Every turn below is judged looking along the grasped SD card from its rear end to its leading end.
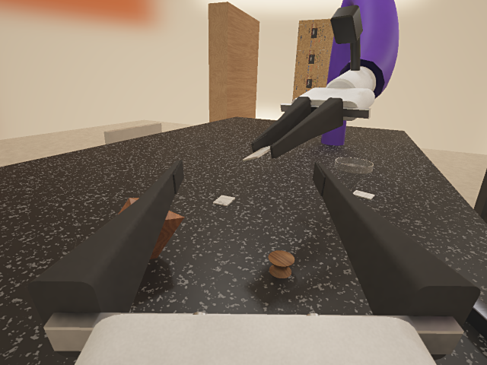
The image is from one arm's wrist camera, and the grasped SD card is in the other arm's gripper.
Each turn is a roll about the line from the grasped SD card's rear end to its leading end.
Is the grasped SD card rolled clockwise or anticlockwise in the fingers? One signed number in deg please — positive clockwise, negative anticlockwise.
21

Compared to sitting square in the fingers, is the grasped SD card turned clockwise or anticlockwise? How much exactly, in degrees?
Clockwise, 21 deg
